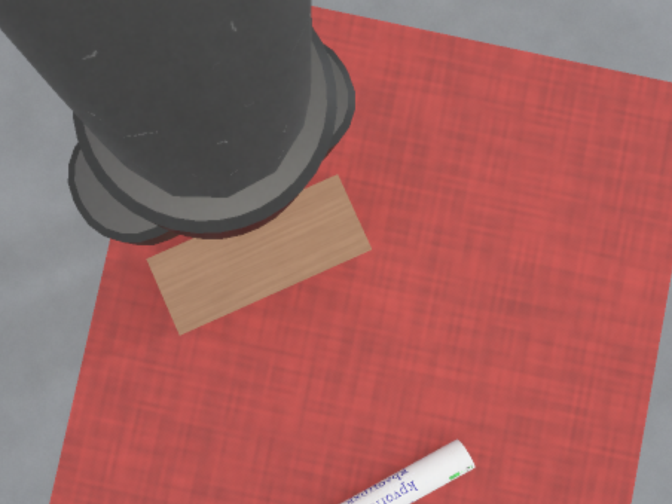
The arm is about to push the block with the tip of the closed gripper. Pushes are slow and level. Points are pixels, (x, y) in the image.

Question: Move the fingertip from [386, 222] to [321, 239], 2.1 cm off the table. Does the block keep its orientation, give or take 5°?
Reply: Yes.
